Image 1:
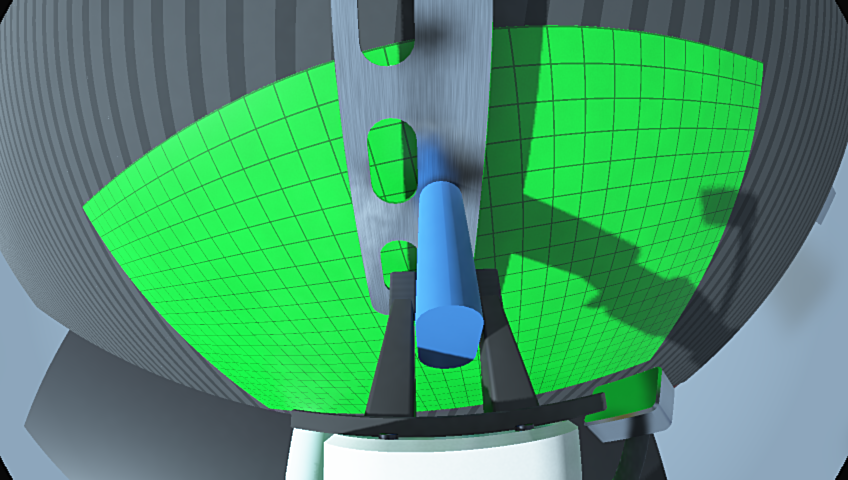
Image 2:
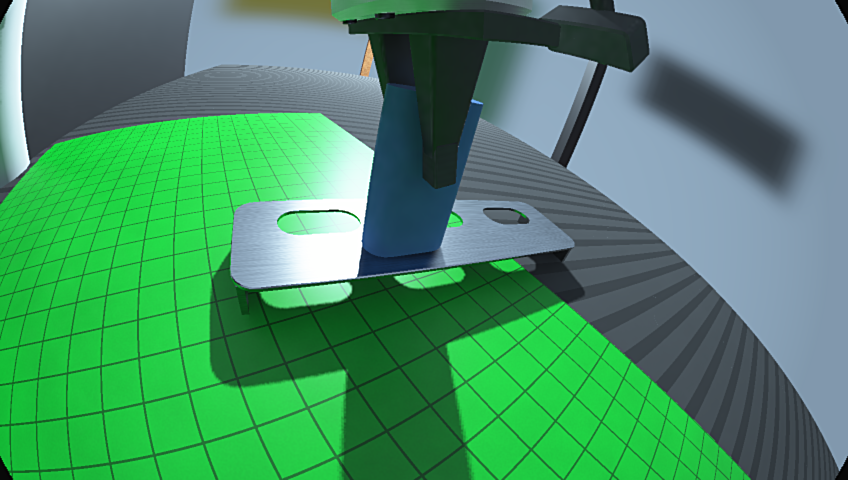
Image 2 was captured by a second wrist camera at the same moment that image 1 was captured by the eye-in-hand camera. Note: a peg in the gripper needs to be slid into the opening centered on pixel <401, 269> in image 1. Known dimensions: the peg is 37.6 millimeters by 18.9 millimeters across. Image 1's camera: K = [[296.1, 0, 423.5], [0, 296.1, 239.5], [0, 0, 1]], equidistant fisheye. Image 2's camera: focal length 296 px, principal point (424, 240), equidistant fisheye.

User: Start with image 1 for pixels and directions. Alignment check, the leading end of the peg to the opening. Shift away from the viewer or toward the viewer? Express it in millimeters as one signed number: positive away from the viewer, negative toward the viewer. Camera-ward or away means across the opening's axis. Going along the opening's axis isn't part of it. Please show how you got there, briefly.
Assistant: Image 1: tip at (440, 217), opening at (401, 269)
Image 2: tip at (402, 241), opening at (319, 221)
Let g be the gap along the axis, d the offset away from image 1's camera, and s the offset to the right in image 1
s ≈ 19.6 mm
In image 1 it looks -24.6 mm out along the axis: 0.69 g + 0.72 d - 0.07 s = -24.6
In image 2 it looks -5.5 mm out along the axis: 0.84 g - 0.12 d - 0.52 s = -5.5
Solving: g = 0.9 mm, d = -33.1 mm
Final answer: +33.1

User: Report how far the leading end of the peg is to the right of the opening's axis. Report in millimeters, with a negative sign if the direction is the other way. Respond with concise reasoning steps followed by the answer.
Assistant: Tip at (440, 217), opening at (401, 269)
Gap along the axis ≈ 0.9 mm
Pushed straight in, it lands at (440, 216)
Its miss has a component of 40.0 px to the right
Scale that way ≈ 2.04 px/mm
Offset = 40.0 / 2.04 = 19.6 mm
Final answer: +19.6

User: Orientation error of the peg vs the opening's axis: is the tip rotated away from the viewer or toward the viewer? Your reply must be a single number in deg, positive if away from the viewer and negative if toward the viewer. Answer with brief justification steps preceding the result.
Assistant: If it were straight, the peg would be seen about 34° from end-on
It's seen about 36° from end-on
Its tail end leans 36 - 34 = 2° away from the viewer, so its tip points toward the viewer
Final answer: -2

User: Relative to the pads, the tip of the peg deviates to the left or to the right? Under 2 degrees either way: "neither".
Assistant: neither

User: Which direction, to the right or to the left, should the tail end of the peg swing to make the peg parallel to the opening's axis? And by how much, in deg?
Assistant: 1 degree right

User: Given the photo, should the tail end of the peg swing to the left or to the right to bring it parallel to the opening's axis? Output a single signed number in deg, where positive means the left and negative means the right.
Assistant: -1

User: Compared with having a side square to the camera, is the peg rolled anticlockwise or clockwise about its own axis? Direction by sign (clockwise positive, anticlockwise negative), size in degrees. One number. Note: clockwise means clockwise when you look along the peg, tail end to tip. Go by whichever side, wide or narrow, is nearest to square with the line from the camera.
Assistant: +4

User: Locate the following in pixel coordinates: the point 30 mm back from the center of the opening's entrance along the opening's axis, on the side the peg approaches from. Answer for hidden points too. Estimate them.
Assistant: (398, 314)

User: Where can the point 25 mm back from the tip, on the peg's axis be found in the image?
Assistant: (443, 254)

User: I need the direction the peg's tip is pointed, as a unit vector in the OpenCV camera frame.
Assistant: [0.01, -0.64, 0.77]

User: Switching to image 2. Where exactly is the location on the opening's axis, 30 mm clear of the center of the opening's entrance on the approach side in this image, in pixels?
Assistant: (326, 158)

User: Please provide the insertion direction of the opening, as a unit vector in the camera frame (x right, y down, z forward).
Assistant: [-0.26, 0.81, 0.53]

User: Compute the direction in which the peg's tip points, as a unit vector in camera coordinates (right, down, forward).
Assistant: [-0.22, 0.82, 0.53]

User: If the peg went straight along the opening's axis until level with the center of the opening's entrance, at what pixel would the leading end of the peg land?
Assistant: (402, 242)
